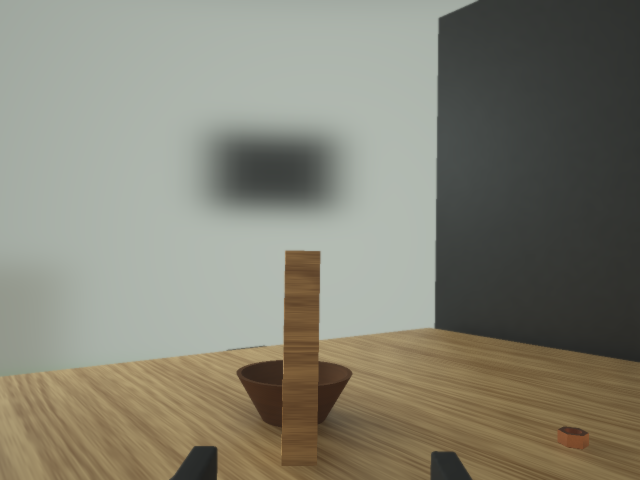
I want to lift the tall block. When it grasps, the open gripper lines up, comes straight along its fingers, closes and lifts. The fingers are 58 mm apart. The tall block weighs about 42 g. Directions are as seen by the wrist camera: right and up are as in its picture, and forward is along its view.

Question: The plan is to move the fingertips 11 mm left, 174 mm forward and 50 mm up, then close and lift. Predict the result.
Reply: It's held firmly, and lifts cleanly.
